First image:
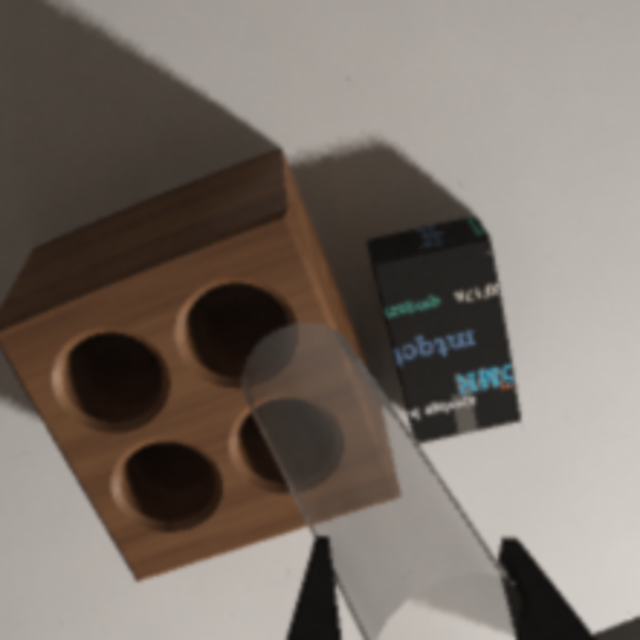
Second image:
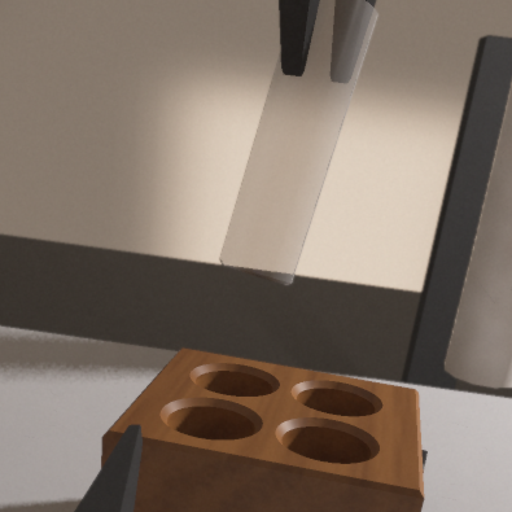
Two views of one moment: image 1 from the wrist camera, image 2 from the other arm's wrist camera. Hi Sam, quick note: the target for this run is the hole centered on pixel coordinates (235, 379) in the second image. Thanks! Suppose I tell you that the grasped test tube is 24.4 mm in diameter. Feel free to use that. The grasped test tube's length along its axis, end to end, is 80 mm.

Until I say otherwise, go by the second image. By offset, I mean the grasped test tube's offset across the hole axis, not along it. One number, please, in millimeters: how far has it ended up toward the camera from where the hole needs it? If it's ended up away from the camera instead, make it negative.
-14 mm

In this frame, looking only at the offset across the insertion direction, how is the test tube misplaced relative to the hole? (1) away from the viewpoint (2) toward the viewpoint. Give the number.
1

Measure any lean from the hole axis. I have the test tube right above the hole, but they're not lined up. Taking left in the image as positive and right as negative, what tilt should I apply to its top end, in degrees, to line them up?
10.4°

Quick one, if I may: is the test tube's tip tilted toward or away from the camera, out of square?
Toward

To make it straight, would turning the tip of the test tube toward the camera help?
No

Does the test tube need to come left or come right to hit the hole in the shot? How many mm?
Left, 2 mm

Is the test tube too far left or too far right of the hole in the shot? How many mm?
Right, 2 mm
